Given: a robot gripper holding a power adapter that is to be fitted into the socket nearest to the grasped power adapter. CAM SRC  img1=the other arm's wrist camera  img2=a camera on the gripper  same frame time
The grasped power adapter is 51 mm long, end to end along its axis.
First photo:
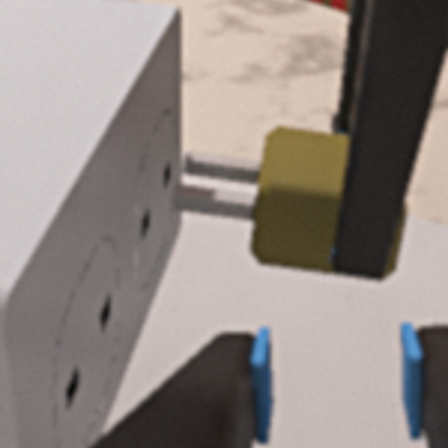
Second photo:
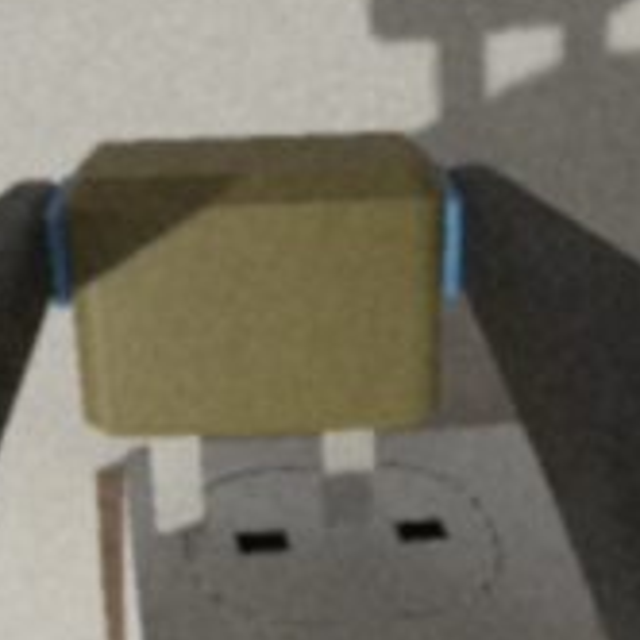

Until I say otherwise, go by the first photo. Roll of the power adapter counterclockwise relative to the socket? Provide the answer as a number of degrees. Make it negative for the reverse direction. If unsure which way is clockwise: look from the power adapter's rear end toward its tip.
-8
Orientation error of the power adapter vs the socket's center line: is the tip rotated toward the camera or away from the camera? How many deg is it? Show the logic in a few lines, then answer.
If it were straight, the power adapter would be seen about 80° from end-on
It's seen about 86° from end-on
Its rear end leans 86 - 80 = 6° away from the camera, so its tip points toward the camera
Answer: 6° toward
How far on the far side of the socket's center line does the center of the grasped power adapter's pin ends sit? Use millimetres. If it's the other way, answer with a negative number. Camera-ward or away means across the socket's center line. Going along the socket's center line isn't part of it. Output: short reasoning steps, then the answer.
The first photo: tip at (179, 178), socket at (156, 198)
The second photo: tip at (264, 523), socket at (342, 536)
Let g be the gap along the axis, d the offset away from the first photo's camera, and s the offset downward in the first photo
s ≈ -5.0 mm
In the first photo it looks 4.6 mm out along the axis: 0.98 g + 0.19 d = 4.6
In the second photo it looks -10.5 mm across the axis (right is positive): -0.97 d + 0.24 s = -10.5
Solving: g = 2.8 mm, d = 9.6 mm
Answer: 9.6
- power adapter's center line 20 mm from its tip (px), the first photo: (264, 191)
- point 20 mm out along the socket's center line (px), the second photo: (356, 415)
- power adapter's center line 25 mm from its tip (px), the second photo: (258, 357)
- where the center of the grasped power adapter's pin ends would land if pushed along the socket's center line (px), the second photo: (263, 539)
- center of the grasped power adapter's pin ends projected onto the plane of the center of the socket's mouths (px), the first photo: (167, 177)
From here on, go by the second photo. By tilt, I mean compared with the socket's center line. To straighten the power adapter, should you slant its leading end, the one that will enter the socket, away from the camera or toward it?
away
